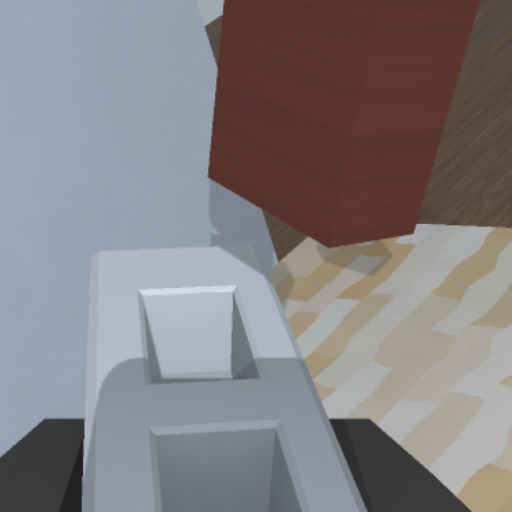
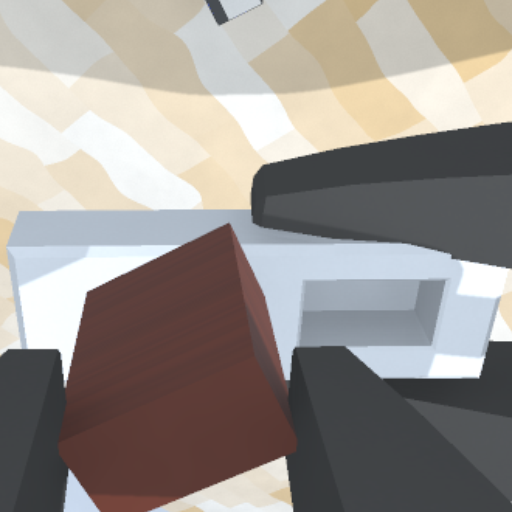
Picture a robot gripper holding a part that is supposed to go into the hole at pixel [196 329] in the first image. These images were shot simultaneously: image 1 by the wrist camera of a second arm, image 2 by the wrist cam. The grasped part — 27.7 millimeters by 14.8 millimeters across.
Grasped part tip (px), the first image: (305, 204)
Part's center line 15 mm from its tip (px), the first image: (327, 82)
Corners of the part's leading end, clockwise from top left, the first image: (207, 177), (287, 169), (413, 234), (328, 248)
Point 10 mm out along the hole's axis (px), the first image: (195, 266)
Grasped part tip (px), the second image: (176, 293)
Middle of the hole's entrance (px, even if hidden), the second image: (178, 318)
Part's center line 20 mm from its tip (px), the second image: (176, 344)
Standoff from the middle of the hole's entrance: 18.2 mm
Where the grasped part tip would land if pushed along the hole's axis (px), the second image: (175, 248)
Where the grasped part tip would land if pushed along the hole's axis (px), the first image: (294, 323)
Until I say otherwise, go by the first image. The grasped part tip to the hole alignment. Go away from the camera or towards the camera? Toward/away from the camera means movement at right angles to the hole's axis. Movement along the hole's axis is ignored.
Towards
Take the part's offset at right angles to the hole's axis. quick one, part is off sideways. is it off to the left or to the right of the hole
to the right
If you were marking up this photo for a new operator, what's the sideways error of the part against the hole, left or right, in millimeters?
Right, 15.2 mm
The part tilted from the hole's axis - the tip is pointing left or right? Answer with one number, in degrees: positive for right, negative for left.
-5
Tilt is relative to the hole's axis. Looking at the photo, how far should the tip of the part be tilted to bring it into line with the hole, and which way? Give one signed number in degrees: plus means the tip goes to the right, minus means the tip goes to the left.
5°
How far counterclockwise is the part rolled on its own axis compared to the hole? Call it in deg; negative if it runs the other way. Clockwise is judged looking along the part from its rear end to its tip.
26
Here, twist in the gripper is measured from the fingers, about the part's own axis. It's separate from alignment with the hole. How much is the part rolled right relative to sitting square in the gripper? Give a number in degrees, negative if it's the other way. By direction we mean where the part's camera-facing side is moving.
26
